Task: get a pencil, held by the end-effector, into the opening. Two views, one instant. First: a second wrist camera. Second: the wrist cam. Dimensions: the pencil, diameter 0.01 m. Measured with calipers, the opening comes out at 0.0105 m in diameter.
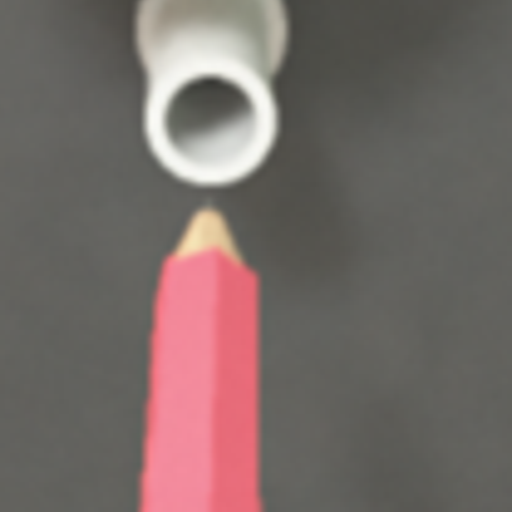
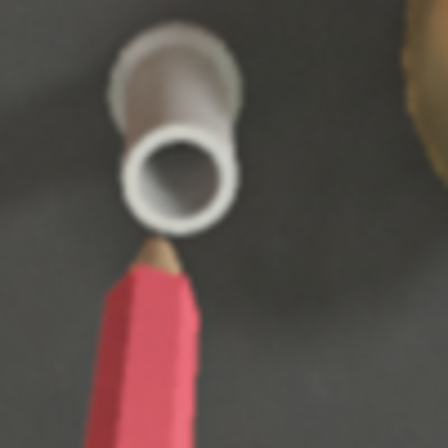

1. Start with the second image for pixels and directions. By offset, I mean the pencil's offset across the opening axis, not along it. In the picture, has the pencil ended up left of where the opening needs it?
Yes

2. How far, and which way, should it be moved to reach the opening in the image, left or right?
3 mm right

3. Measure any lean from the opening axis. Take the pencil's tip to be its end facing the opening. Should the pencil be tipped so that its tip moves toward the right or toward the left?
Its tip should move toward the left.

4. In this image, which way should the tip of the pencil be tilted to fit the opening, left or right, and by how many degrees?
Left, 3 degrees

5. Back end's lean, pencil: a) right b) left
b
